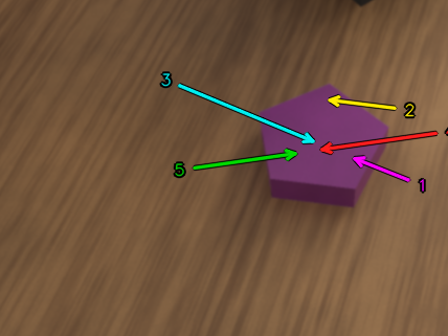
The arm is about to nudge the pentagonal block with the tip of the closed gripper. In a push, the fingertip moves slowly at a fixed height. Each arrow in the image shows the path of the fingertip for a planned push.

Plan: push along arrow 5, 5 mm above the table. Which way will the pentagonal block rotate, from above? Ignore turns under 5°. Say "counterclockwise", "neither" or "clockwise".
neither
